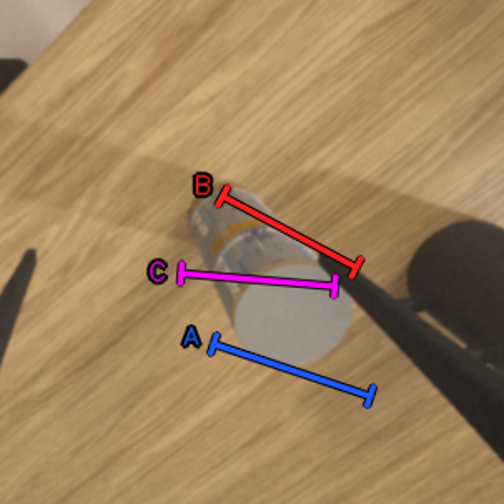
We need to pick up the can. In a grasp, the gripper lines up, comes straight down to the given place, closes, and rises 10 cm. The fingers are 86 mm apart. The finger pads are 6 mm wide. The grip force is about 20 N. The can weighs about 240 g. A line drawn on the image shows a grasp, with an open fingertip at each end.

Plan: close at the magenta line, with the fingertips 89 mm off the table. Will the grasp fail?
No.
